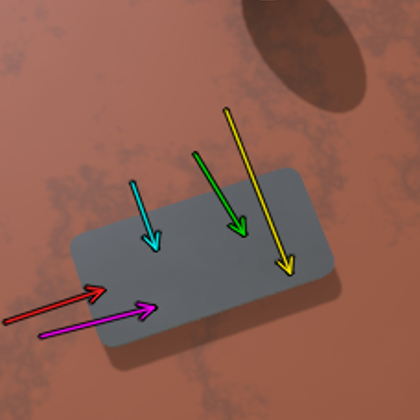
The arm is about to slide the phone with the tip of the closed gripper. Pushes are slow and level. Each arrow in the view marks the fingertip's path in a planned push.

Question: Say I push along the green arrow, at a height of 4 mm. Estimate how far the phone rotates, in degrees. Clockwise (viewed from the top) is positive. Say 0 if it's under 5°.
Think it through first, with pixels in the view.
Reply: The push goes from (195, 153) to (244, 234).
In the view, it goes mostly down.
The center of mass is at (201, 256).
The push's line passes right of the center of mass.
Pushing down, right of the center of mass, turns it clockwise.
Answer: 25
